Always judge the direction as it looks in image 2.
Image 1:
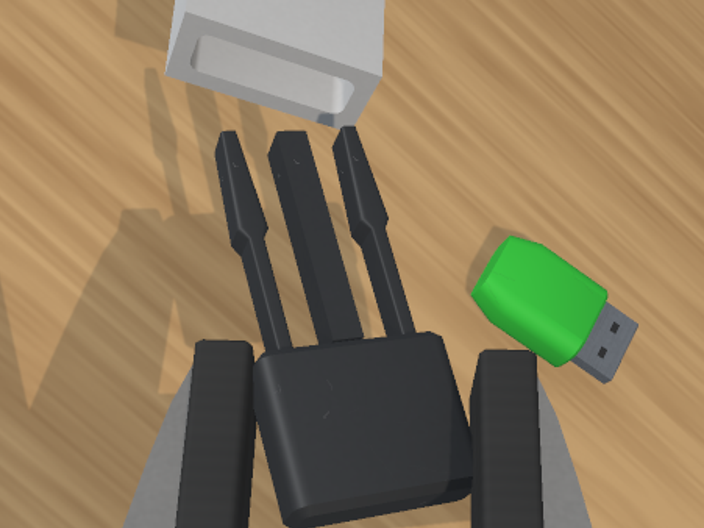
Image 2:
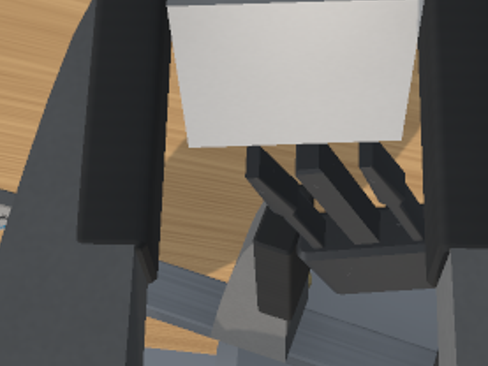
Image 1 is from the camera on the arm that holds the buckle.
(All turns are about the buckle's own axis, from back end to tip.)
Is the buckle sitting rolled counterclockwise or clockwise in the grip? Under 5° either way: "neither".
Counterclockwise

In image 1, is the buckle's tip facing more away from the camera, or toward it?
Away

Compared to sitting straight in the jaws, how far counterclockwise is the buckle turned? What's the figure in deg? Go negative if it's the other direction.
18
